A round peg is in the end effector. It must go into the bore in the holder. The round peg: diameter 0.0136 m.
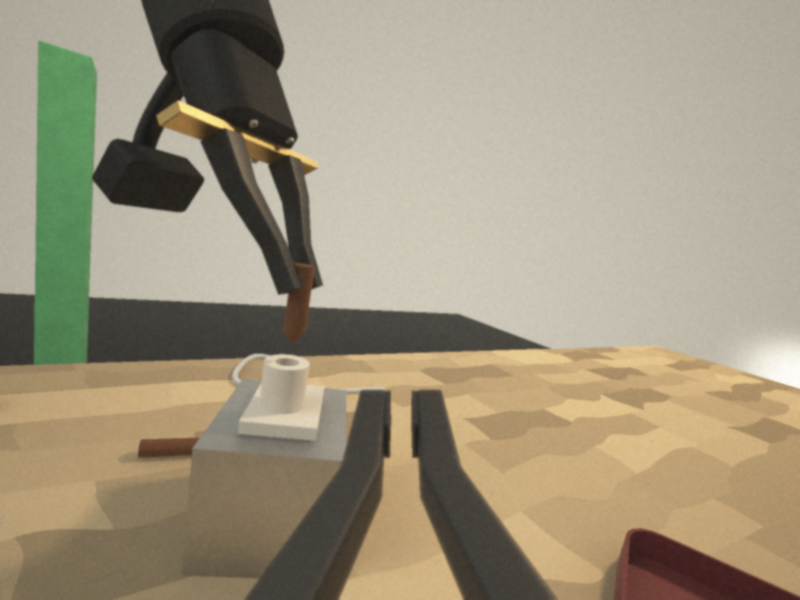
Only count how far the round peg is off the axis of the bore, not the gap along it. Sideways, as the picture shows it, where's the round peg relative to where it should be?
Too far right

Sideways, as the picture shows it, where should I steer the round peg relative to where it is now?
Further left

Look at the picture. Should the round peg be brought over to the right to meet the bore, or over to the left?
left
